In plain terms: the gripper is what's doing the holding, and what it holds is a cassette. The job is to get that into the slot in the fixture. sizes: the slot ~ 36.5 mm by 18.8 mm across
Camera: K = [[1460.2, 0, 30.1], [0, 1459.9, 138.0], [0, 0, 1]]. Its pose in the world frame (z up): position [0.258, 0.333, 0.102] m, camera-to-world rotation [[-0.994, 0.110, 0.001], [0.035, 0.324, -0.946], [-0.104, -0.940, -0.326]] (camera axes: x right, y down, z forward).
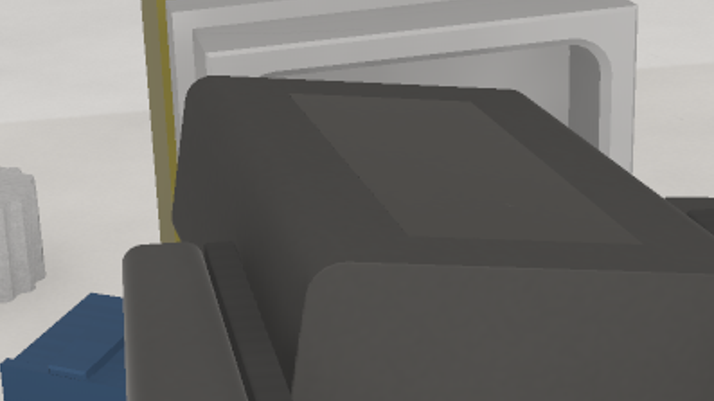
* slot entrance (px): (424, 151)
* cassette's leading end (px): (350, 164)
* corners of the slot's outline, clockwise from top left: (242, 83), (604, 43), (600, 216), (252, 254)
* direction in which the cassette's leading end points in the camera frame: [-0.09, -0.33, 0.94]
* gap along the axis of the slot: 4.6 mm
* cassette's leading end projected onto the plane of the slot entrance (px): (340, 149)
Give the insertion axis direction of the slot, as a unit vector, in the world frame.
[0.00, -1.00, 0.00]
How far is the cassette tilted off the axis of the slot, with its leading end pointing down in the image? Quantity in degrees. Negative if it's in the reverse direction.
-0.5
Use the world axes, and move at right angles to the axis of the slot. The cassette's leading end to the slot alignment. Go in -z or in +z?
-z
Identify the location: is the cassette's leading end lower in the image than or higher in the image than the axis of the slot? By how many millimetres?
0.3 mm higher
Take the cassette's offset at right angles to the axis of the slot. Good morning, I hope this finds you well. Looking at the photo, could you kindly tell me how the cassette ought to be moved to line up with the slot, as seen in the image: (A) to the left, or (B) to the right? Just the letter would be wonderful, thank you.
B
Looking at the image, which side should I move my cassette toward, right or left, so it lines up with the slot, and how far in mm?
Right, 8.8 mm
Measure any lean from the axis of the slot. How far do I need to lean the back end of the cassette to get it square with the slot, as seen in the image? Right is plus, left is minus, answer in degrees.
-3.1°
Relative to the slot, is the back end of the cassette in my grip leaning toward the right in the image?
Yes
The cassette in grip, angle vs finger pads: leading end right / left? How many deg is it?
2.9 degrees left
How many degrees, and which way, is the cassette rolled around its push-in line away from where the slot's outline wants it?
10.3° clockwise.
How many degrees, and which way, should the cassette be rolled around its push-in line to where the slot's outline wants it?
10.3° counterclockwise.
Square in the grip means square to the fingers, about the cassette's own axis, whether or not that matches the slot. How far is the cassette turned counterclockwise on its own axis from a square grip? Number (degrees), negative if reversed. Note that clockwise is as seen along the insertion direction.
-7.6
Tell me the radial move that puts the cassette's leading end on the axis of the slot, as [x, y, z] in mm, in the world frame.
[-8.7, 0.0, -1.2]
